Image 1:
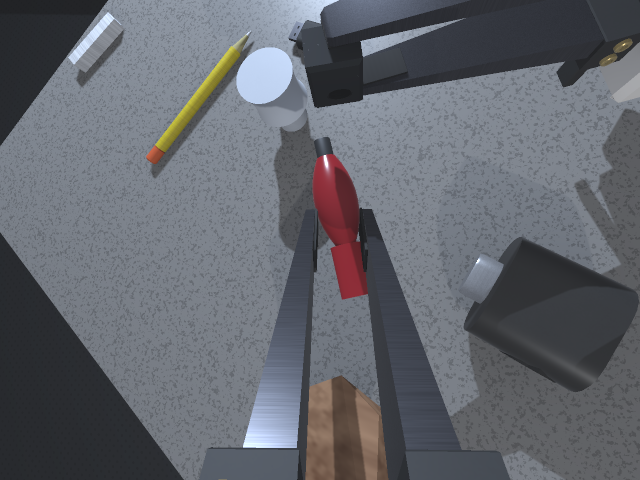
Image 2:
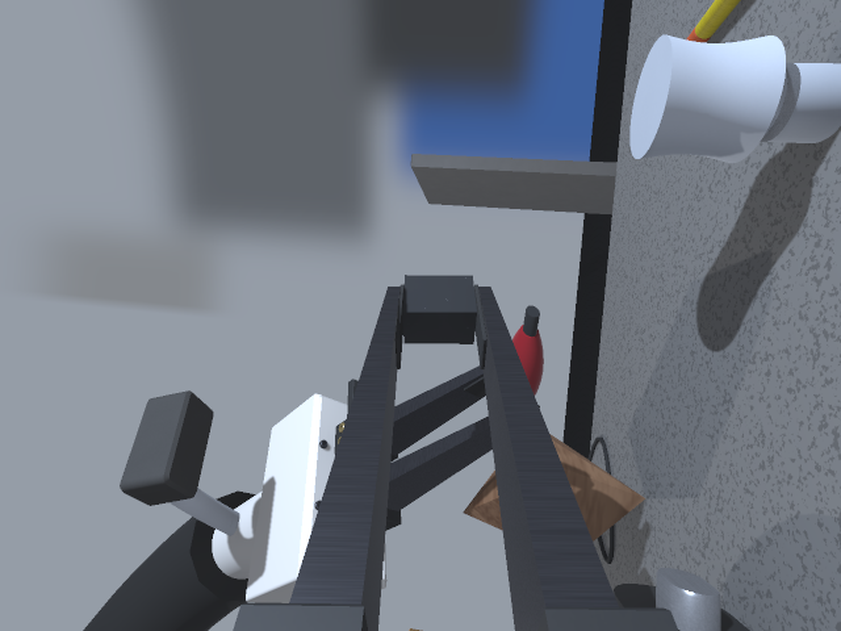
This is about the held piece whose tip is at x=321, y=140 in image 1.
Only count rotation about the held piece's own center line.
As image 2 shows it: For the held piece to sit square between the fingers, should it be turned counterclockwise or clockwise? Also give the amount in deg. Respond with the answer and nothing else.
1 deg counterclockwise

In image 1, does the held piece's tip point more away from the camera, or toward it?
Away

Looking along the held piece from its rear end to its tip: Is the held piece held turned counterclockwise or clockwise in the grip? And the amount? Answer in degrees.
1 deg counterclockwise

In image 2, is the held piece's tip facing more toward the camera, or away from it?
Toward
